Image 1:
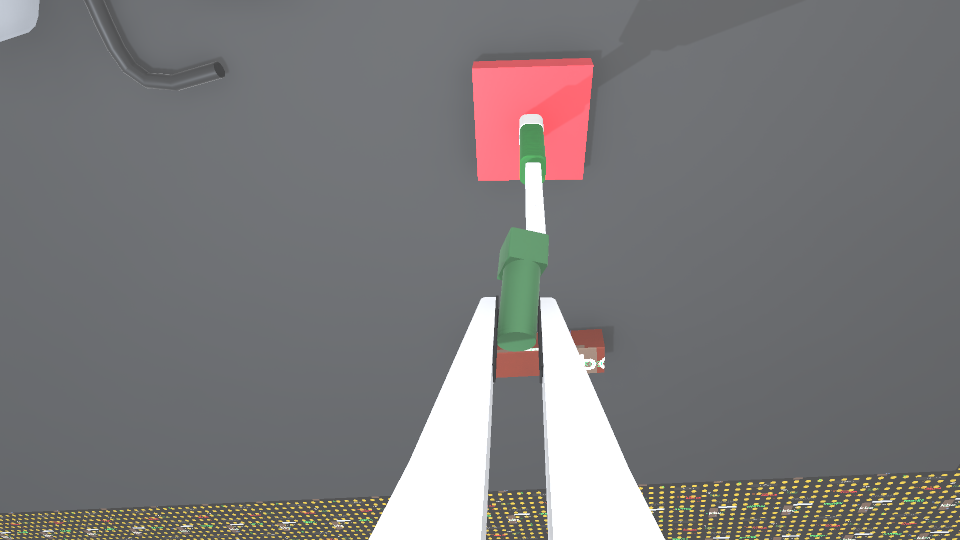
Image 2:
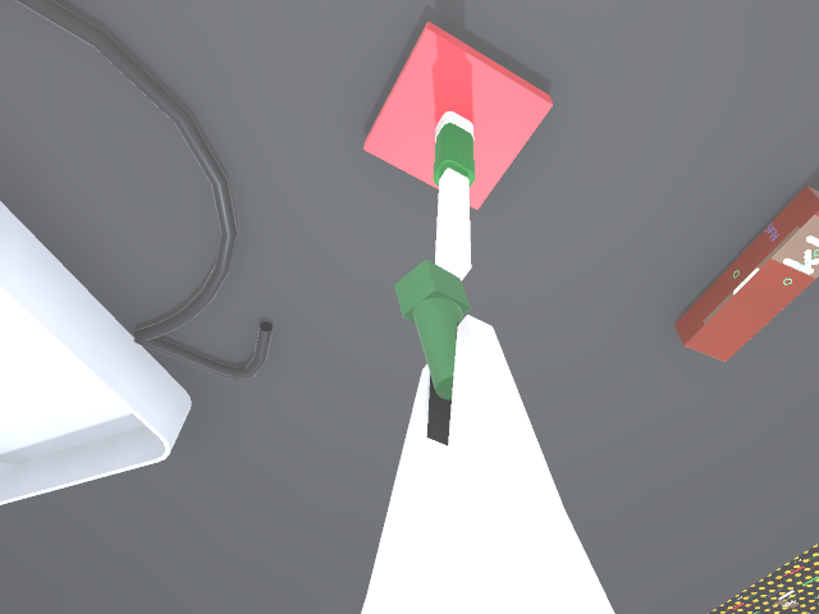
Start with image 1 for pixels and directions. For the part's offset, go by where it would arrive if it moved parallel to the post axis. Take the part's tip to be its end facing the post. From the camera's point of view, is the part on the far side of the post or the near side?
The near side

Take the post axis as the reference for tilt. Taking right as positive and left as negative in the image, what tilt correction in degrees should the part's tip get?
-5°

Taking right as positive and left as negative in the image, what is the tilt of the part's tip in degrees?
5°

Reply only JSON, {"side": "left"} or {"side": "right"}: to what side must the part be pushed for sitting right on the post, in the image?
{"side": "right"}

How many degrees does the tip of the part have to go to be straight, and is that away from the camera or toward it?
21°, away from the camera

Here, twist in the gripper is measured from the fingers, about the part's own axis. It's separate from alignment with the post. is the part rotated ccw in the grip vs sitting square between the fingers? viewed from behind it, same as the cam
no

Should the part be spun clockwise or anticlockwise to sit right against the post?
anticlockwise

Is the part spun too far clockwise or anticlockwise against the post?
clockwise
